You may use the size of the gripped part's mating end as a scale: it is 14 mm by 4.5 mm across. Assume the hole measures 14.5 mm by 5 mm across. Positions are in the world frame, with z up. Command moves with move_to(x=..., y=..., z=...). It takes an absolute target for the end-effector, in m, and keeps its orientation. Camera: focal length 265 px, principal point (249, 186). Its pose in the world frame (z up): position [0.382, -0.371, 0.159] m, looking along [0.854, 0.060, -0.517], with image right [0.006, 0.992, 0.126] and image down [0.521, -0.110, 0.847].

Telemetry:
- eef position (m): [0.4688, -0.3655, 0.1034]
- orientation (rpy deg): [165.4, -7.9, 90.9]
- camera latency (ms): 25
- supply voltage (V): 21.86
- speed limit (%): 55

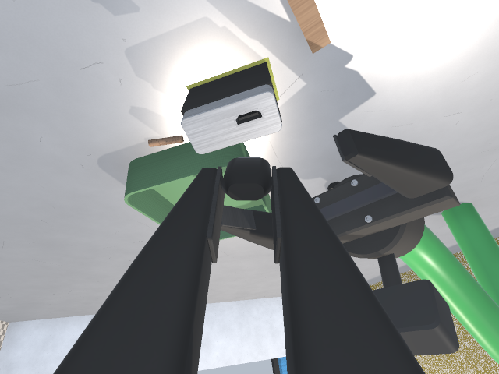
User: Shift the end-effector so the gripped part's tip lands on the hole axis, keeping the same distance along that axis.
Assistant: move_to(x=0.4634, y=-0.3650, z=0.1017)
